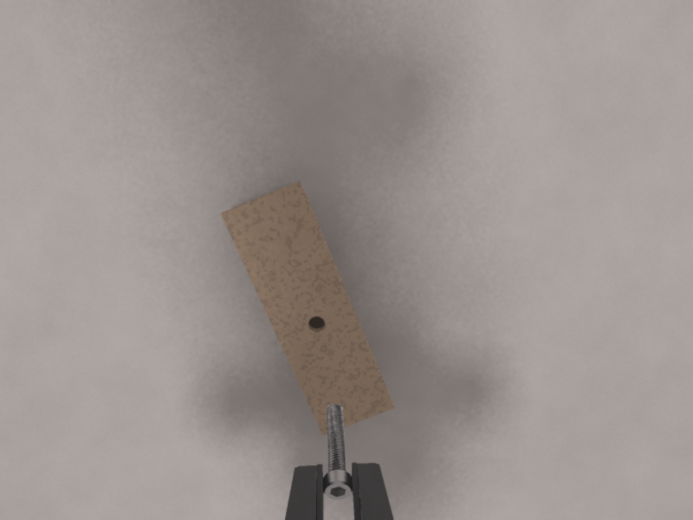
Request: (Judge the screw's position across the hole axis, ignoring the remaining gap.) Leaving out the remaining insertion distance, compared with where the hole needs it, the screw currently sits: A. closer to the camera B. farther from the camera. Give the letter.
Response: B

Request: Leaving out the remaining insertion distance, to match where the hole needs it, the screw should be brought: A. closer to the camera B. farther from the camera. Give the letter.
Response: A

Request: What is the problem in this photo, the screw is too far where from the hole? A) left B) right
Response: B

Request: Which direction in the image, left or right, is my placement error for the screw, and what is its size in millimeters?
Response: Right, 4.2 mm

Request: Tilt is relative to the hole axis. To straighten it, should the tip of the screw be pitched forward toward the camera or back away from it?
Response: The tip should be pitched back away from the camera.

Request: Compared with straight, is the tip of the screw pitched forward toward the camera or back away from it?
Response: The tip is pitched forward toward the camera.

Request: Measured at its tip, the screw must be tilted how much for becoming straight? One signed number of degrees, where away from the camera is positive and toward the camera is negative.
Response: +18°
